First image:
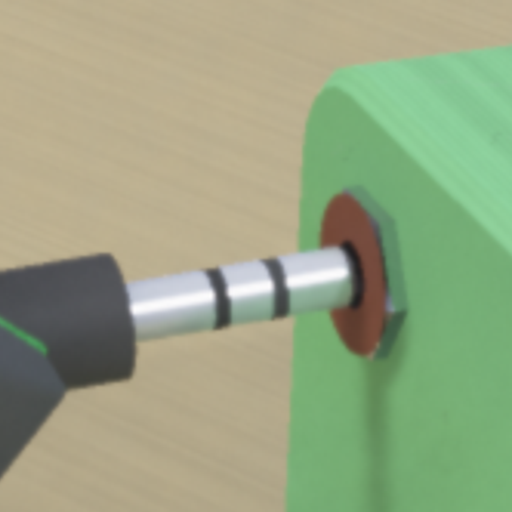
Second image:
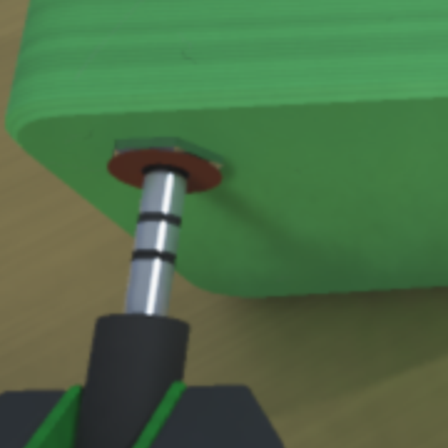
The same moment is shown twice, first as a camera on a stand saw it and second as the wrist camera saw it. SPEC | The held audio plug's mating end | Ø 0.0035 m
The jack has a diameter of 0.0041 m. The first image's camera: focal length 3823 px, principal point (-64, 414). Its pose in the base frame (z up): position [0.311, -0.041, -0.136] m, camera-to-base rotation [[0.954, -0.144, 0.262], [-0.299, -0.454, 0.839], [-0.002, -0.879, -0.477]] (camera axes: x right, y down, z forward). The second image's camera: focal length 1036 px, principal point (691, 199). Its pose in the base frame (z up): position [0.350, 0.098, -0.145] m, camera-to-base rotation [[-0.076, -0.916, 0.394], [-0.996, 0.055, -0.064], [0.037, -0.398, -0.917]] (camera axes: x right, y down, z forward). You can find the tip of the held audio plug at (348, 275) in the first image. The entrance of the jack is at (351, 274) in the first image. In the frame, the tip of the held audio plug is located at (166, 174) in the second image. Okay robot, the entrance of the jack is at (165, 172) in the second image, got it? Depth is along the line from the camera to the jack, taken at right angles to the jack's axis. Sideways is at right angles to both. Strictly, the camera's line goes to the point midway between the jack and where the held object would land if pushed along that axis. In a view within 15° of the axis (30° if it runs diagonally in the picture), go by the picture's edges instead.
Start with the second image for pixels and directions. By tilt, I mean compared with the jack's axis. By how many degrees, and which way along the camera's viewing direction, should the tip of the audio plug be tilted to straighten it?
3.8° away from the camera

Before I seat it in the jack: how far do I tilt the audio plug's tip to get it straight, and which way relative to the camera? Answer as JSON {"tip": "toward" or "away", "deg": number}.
{"tip": "away", "deg": 3.8}

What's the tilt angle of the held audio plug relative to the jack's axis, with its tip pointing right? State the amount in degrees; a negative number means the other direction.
0.8

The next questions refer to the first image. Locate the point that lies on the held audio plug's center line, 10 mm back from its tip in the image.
(183, 304)

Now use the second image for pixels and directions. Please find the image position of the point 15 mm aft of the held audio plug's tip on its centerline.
(142, 334)

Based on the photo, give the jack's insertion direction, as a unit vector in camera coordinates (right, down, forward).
[-0.08, -0.92, 0.39]

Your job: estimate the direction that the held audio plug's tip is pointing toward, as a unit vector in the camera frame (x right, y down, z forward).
[-0.03, -0.94, 0.35]

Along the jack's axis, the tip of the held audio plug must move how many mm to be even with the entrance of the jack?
0.2 mm

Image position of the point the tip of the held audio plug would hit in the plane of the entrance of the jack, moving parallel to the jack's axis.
(167, 172)

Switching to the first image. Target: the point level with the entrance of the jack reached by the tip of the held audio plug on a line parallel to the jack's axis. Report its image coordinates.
(352, 275)

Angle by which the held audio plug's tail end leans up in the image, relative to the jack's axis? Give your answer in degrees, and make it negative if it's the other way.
-1.6

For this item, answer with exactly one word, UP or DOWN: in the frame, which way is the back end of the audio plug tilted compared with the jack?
DOWN
